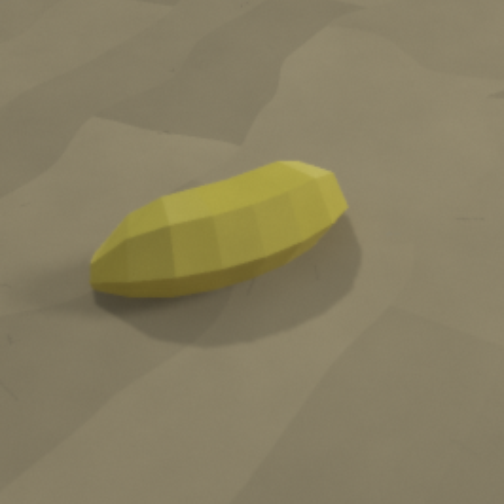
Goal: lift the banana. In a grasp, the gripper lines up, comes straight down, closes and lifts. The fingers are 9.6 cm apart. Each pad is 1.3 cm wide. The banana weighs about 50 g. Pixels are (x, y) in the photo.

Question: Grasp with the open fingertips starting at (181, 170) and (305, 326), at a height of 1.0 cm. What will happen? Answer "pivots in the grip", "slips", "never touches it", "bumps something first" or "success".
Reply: success
